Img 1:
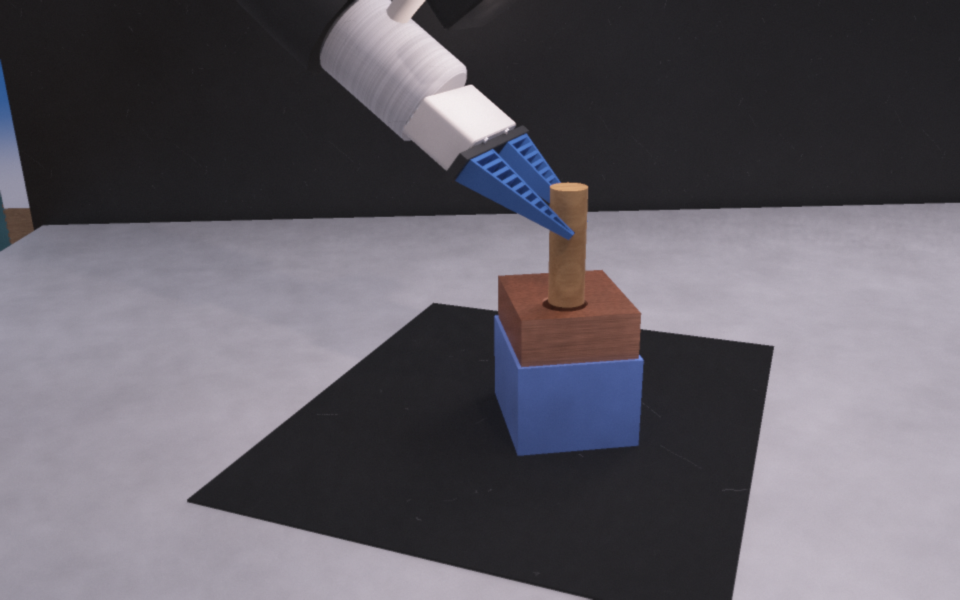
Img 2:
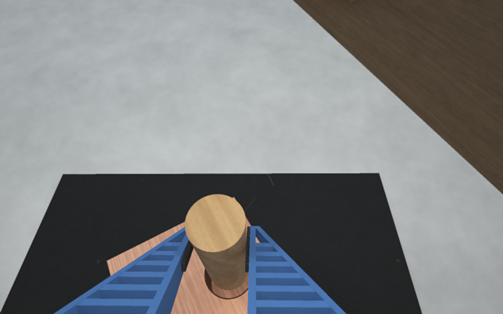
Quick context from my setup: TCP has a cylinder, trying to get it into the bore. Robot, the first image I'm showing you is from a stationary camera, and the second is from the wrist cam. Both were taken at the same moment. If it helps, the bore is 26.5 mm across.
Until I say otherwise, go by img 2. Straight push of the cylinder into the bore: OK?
Yes. It's lined up and straight, so guide it straight in.

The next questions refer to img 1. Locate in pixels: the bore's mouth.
(564, 303)

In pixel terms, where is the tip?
(566, 301)

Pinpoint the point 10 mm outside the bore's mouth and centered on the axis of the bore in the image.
(564, 287)

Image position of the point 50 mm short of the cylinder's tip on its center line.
(568, 219)

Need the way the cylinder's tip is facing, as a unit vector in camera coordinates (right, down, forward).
[0.01, 0.94, 0.35]

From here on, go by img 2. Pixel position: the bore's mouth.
(229, 271)

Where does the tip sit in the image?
(229, 269)

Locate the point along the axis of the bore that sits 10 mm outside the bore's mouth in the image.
(227, 267)

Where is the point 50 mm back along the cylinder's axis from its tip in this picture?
(220, 239)

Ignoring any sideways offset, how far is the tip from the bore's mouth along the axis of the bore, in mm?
1 mm

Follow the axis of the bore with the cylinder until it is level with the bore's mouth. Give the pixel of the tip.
(229, 269)

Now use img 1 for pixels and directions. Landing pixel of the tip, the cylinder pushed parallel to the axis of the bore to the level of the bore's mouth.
(566, 303)

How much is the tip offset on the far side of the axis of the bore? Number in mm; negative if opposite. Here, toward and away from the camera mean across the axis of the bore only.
0

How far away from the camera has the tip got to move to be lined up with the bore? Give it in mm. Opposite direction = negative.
0
